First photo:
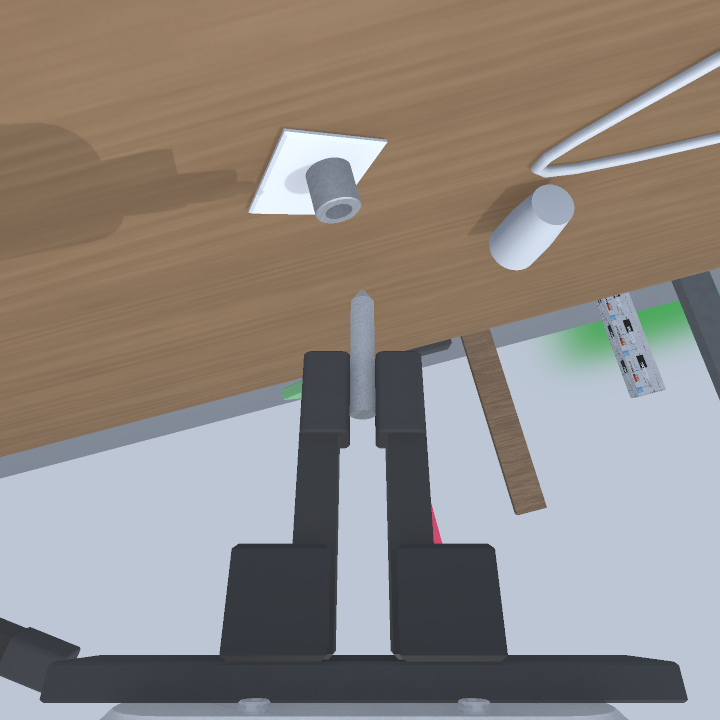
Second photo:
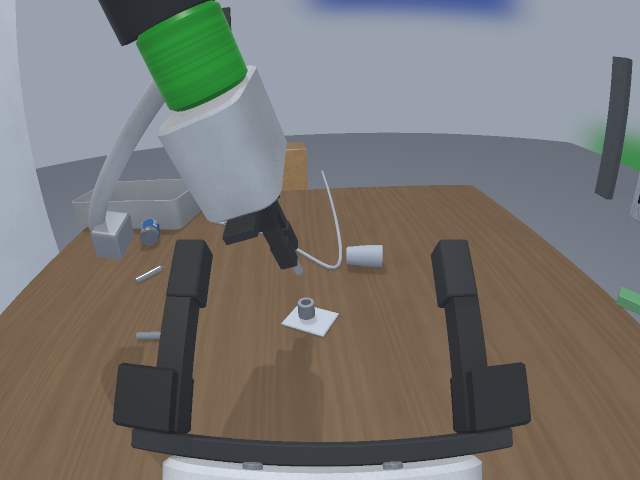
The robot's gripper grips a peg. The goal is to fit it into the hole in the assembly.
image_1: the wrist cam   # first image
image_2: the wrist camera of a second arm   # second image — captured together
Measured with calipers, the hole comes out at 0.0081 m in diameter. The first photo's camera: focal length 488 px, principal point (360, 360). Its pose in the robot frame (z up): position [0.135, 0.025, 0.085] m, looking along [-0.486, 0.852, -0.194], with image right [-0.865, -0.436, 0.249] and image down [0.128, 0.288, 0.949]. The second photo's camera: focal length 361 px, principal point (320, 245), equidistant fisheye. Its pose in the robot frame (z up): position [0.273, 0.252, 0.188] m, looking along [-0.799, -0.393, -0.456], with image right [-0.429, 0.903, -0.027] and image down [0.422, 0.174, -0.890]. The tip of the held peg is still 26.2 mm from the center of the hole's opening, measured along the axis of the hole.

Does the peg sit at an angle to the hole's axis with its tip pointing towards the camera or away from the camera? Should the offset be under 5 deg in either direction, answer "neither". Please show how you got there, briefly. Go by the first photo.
If it were straight, the peg would be seen about 71° from end-on
It's seen about 54° from end-on
Its back end leans 71 - 54 = 17° towards the camera, so its tip points away from the camera
=> away

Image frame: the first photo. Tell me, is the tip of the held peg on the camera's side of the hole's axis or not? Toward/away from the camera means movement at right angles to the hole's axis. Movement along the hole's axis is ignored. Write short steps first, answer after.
The first photo: tip at (362, 291), hole at (338, 211)
The second photo: tip at (300, 274), hole at (305, 302)
Let g be the gap along the axis, d the offset away from the first photo's camera, and s the offset to the right in the first photo
s ≈ 0.5 mm
In the first photo it looks 21.9 mm out along the axis: 0.88 g + 0.47 d = 21.9
In the second photo it looks -2.7 mm across the axis (right is positive): 1.0 d - 0.05 s = -2.7
Solving: g = 26.3 mm, d = -2.7 mm
=> yes

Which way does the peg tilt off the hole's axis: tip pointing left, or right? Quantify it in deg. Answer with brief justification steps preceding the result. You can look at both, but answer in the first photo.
Tip at (362, 291)
30 mm back along its center line: (362, 391)
If it were straight, that would be at (390, 396)
The difference has a component of 25.0 px left
At about 3.93 px/mm, that's 25.0 / 3.93 = 6.4 mm
Its back end leans asin(6.4 / 30) = 12° that way, so its tip points right
=> right, 12 deg

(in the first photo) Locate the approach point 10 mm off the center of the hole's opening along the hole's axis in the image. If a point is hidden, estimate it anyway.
(347, 242)

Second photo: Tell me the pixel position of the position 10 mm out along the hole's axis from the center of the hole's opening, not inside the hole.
(305, 292)

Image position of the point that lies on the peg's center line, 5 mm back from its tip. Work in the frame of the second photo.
(298, 270)

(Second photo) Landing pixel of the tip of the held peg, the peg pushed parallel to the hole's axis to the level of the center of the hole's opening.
(302, 302)

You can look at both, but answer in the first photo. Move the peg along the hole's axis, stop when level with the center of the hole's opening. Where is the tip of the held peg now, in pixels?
(339, 206)
